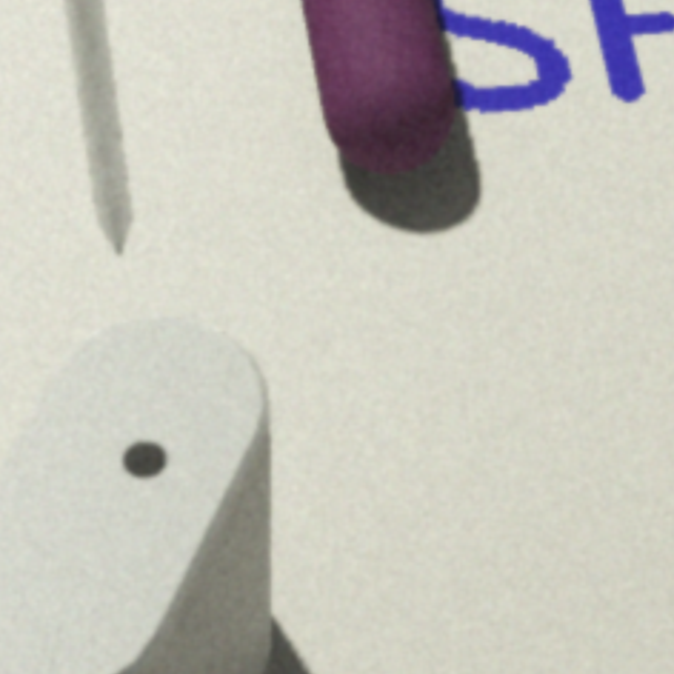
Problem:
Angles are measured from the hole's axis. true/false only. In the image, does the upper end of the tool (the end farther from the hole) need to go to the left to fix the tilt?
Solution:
false
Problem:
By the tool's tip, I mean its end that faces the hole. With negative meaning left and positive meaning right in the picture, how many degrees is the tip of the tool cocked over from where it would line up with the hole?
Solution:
3°
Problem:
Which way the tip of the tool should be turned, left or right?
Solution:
It should be turned to the left.
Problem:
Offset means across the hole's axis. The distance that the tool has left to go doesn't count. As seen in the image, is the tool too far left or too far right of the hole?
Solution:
Too far left
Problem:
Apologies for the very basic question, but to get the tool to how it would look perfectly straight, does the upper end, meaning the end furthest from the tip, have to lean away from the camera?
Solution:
No
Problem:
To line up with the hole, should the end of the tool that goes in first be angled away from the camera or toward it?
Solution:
away
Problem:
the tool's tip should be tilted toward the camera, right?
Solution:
no
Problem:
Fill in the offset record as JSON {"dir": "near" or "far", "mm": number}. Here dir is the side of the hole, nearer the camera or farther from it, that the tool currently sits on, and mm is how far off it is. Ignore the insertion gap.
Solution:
{"dir": "near", "mm": 6.2}
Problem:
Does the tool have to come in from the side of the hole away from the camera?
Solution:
No
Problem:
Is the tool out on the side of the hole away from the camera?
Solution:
No
